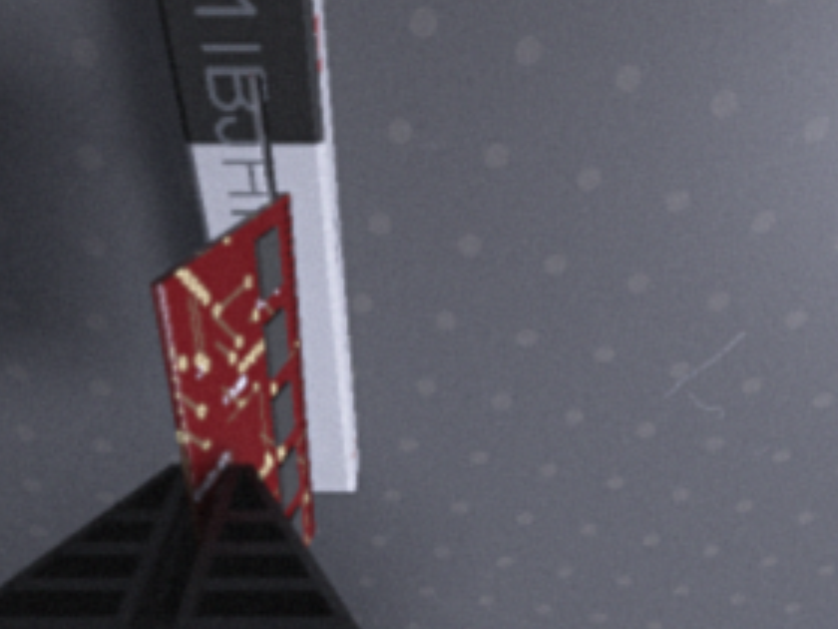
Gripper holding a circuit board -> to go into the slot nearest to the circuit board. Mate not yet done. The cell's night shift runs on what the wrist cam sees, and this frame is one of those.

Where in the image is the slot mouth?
[280, 259]
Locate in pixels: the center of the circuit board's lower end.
[301, 382]
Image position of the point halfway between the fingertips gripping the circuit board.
[219, 488]
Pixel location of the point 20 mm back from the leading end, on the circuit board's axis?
[264, 432]
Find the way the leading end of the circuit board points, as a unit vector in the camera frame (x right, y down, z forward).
[0.20, -0.53, 0.83]
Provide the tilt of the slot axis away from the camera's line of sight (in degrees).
30 deg
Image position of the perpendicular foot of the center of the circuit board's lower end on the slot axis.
[259, 332]
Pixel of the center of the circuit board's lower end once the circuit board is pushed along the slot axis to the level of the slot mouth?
[315, 307]
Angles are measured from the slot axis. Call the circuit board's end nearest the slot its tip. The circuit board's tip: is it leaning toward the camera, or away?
away
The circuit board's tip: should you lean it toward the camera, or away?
toward
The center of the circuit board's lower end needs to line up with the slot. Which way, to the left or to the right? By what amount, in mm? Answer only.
Left, 10 mm
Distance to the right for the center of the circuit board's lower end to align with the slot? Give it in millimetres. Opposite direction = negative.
-10
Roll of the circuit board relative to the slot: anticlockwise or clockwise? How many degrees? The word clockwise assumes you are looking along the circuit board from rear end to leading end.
0 deg
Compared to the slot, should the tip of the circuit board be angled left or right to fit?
Left.
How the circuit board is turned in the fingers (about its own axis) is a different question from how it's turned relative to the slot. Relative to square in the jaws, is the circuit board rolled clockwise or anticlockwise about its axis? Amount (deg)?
Clockwise, 1 deg
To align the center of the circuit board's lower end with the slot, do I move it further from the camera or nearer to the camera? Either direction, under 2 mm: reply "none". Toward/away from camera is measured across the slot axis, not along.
Nearer
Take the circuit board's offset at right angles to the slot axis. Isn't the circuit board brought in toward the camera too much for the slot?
No
